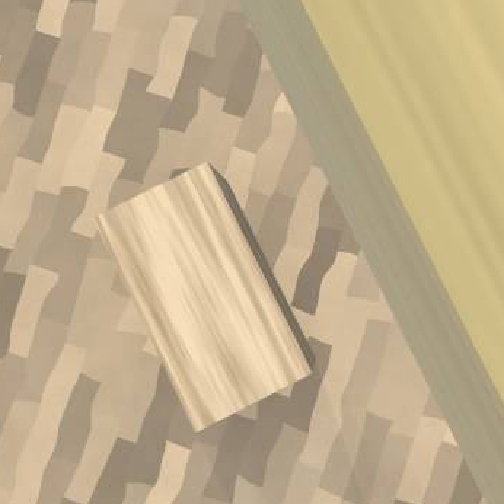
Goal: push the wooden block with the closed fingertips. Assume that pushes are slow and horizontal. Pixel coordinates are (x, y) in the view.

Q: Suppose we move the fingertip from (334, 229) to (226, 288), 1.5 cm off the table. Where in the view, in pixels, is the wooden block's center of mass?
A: (213, 294)

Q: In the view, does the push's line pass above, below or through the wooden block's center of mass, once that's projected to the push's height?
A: Through it

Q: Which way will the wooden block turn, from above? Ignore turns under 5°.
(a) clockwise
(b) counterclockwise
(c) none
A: c
